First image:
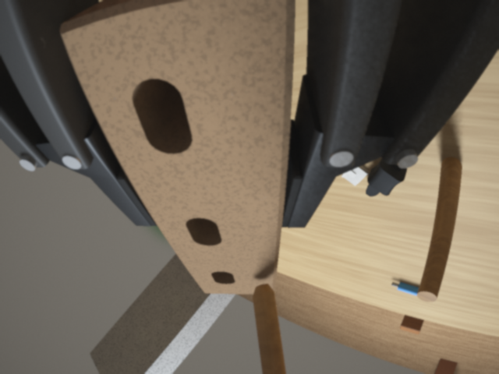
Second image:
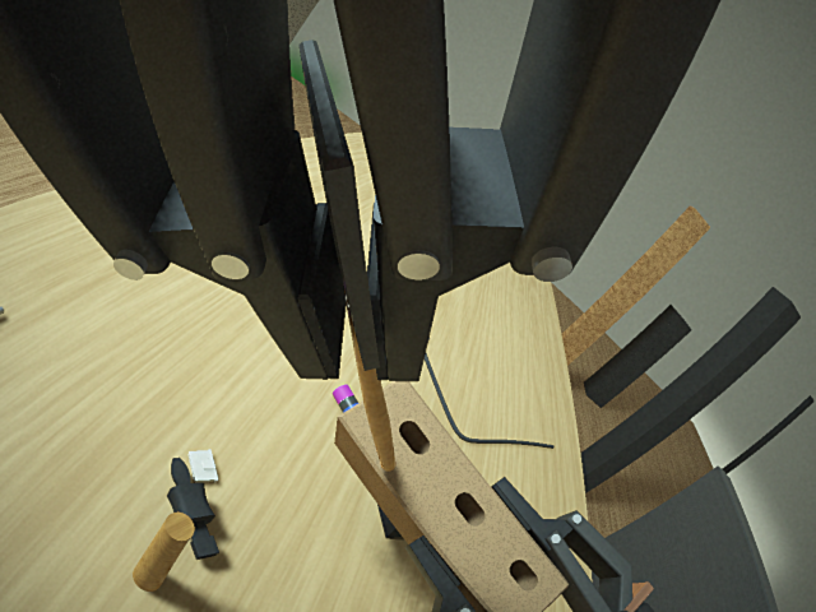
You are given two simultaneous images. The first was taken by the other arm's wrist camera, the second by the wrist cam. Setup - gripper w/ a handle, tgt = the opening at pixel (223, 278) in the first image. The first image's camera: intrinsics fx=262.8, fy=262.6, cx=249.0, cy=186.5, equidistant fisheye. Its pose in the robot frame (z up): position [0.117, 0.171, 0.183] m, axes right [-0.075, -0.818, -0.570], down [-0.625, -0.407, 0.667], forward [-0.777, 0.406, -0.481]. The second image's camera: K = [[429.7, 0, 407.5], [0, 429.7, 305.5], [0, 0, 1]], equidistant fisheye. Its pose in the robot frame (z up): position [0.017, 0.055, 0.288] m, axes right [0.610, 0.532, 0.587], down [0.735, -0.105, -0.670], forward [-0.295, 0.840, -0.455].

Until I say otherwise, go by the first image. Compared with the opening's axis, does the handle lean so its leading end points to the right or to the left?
Left
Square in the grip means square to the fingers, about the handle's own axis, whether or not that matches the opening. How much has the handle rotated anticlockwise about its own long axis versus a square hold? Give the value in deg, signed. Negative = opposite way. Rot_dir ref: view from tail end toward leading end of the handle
16
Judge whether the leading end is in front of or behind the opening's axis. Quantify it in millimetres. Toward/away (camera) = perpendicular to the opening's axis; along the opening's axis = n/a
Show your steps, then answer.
The first image: leading end at (261, 285), opening at (223, 278)
The second image: leading end at (386, 457), opening at (414, 437)
Let g be the gap along the axis, d the offset away from the first image's camera, and s the offset to the right in the first image
s ≈ 16.7 mm
In the first image it looks 2.5 mm out along the axis: 0.95 g + 0.32 d - 0.02 s = 2.5
In the second image it looks -3.0 mm across the axis (right is positive): -0.96 d - 0.28 s = -3.0
Solving: g = 3.6 mm, d = -1.7 mm
So: In front, 1.7 mm
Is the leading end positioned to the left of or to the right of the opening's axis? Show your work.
Leading end at (261, 285), opening at (223, 278)
Gap along the axis ≈ 3.6 mm
Pushed straight in, it lands at (261, 277)
Its miss has a component of 38.4 px to the right
Scale that way ≈ 2.29 px/mm
Offset = 38.4 / 2.29 = 16.8 mm
So: Right
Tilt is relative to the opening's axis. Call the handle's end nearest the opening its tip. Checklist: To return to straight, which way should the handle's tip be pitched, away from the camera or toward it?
The tip should be pitched 8° away from the camera.
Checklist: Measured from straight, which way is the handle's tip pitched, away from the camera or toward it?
The tip is pitched 8° toward the camera.
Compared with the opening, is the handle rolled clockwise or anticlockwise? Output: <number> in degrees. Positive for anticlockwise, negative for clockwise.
-22
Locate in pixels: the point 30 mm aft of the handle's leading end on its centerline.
(271, 353)
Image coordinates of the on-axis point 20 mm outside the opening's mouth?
(221, 322)
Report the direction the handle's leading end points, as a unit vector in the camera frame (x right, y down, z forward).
[-0.12, -0.86, 0.50]
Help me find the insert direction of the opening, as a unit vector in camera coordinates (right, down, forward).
[0.01, -0.78, 0.63]
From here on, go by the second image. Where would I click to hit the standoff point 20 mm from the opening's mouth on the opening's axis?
(424, 427)
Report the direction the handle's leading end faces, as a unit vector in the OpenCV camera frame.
[0.00, 0.54, 0.84]
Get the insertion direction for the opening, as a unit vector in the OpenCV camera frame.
[-0.18, 0.49, 0.85]
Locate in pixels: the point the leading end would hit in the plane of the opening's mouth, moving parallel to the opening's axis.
(385, 458)
